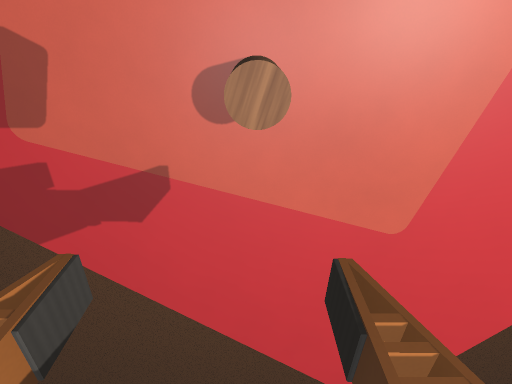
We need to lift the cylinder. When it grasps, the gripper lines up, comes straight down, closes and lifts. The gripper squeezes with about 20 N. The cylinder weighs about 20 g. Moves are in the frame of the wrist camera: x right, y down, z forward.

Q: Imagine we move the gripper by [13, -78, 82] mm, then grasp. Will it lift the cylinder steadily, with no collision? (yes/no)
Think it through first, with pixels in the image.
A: Open fingertips: [199, 89] and [315, 93]
Their height above the table: 20 mm
Way in: clear.
The fingers overlap it by 17 mm from their tips.
Width at the pads: 32 mm
Once gripped, the pads press on it head-on.
Weight: about 20 g
Center of mass: [257, 90], 0 mm horizontally from the middle of where it's gripped
The pads can hold that.
Answer: yes
